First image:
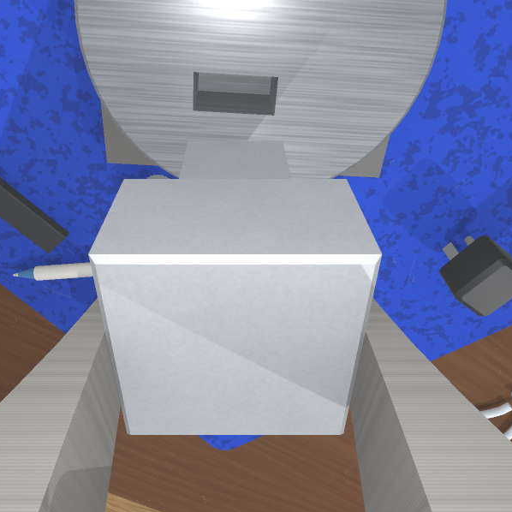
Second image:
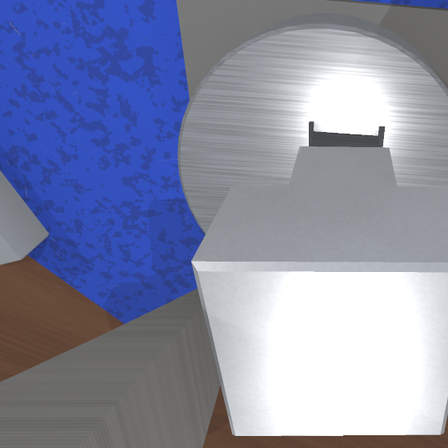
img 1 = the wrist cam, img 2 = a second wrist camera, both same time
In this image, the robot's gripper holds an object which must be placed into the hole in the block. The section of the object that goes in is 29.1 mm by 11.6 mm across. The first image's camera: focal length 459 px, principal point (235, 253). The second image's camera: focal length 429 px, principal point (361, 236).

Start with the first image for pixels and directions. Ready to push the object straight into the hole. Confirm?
No. Twist the object 3.3 degrees clockwise, as seen from its back end. Shift the object 8 mm toward the viewer. Then push it straight in.
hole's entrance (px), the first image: (234, 94)
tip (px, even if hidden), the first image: (235, 157)
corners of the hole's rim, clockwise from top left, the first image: (193, 71), (278, 77), (274, 115), (193, 110)
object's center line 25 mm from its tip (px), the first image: (235, 192)
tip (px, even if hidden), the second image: (344, 162)
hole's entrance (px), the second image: (346, 140)
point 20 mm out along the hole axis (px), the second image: (345, 158)
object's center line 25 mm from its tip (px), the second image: (343, 196)
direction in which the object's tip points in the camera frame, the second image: [-0.02, -0.54, 0.84]
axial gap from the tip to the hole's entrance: 43 mm
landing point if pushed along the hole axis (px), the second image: (345, 121)
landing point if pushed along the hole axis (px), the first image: (235, 115)
